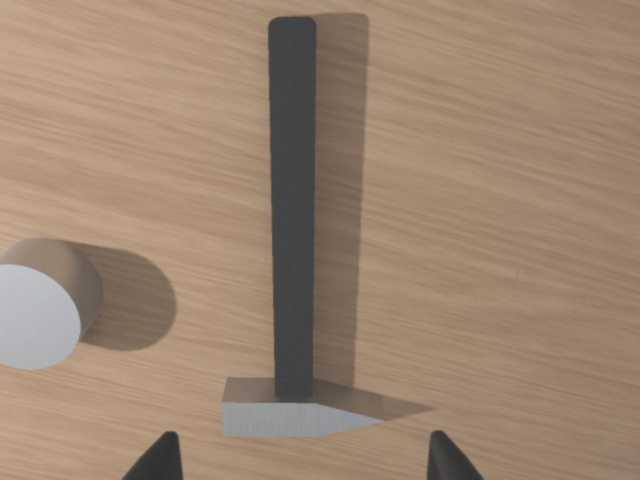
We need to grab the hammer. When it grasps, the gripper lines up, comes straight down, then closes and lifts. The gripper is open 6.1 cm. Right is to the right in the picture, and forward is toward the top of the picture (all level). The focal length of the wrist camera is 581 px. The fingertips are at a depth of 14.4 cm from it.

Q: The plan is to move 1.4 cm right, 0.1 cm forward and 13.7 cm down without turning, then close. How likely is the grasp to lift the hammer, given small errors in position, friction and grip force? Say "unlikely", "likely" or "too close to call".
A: too close to call

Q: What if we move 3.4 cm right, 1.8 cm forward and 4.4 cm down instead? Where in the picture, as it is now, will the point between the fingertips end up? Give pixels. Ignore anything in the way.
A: (417, 307)

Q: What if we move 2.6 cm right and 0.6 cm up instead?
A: (415, 475)

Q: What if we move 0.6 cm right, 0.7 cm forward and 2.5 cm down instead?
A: (326, 374)

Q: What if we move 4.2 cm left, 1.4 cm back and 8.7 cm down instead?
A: (201, 325)
